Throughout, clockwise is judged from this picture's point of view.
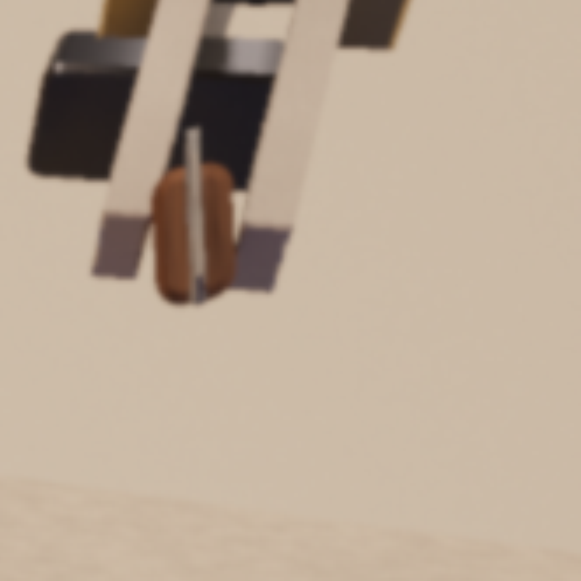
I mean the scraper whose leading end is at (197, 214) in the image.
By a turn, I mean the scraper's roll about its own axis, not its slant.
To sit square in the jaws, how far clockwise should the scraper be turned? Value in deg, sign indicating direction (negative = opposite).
16
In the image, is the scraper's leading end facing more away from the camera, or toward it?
toward
